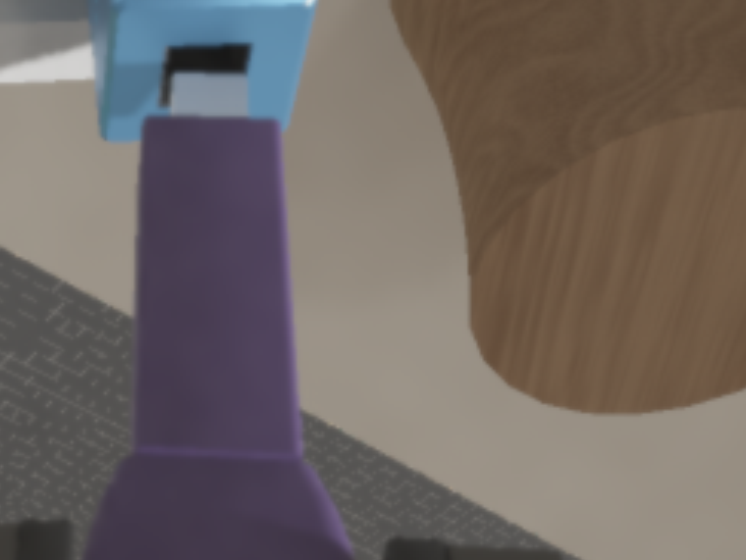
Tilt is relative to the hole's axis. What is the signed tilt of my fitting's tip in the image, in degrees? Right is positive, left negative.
3.4°
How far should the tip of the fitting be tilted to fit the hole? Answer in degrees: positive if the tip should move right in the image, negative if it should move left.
-3.4°
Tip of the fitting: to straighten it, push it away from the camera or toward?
Toward
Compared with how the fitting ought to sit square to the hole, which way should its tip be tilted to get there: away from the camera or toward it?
Toward it
